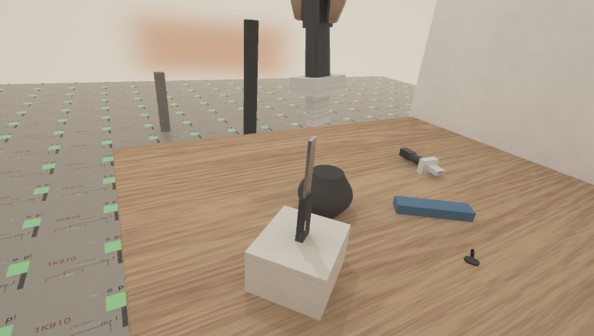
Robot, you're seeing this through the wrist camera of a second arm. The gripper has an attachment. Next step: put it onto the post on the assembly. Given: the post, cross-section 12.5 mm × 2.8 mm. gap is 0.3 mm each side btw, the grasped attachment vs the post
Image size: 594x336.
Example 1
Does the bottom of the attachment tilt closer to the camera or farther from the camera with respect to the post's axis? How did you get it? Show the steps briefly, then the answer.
If it were straight, the attachment would be seen about 73° from end-on
It's seen about 75° from end-on
Its upper end leans 75 - 73 = 2° farther from the camera, so its bottom points closer to the camera
=> Closer

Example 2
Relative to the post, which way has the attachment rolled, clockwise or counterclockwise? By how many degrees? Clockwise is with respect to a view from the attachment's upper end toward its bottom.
Clockwise, 19°

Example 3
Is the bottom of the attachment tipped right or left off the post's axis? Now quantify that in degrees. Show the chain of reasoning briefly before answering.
Bottom at [317, 123]
50 mm back along its center line: [317, 55]
If it were straight, that would be at [325, 55]
The difference has a component of 7.6 px left
At about 1.41 px/mm, that's 7.6 / 1.41 = 5.4 mm
Its upper end leans asin(5.4 / 50) = 6° that way, so its bottom points right
=> Right, 6°

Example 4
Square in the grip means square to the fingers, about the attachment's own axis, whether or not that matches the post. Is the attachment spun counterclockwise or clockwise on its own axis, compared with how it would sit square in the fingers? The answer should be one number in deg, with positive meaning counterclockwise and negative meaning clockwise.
-13

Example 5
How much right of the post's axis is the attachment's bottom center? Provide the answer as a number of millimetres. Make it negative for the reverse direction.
2.8

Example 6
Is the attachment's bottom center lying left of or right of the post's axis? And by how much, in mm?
Right, 2.8 mm
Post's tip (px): [312, 137]
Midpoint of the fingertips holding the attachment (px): [315, 21]
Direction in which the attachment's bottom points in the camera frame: [0.03, 0.92, 0.39]
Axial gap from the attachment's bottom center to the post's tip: 12.5 mm
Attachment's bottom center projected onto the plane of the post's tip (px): [316, 138]
